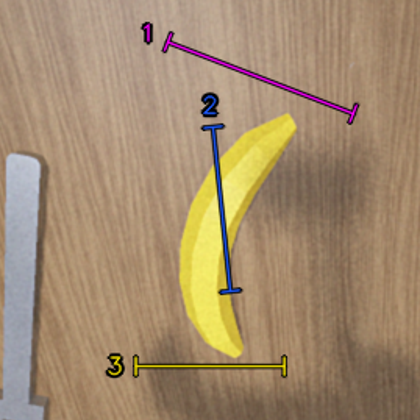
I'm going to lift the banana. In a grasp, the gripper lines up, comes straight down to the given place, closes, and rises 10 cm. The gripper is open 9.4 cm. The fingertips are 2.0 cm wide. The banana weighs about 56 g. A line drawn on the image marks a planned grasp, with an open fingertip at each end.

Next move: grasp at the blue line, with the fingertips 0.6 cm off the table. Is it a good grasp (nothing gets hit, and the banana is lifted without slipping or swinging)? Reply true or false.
false
